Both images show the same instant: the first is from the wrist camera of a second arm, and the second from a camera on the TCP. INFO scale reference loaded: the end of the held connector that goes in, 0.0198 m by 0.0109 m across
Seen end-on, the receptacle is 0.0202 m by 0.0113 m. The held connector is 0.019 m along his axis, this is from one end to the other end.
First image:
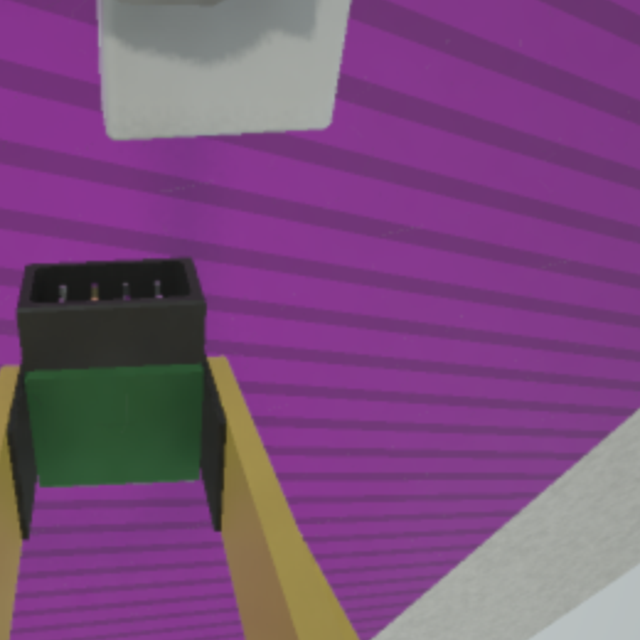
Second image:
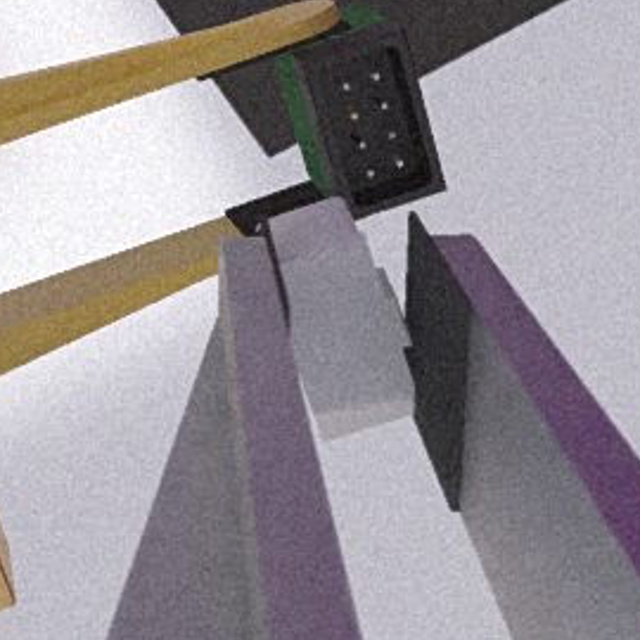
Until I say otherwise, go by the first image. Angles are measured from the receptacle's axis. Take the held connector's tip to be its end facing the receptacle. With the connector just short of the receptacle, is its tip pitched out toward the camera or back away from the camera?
Back away from the camera
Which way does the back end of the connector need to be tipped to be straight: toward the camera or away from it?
The back end needs to be tipped away from the camera.
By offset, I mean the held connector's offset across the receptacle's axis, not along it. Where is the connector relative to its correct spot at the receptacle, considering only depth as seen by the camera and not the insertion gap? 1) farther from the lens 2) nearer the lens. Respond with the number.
2
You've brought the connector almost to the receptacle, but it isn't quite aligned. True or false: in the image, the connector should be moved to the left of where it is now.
True
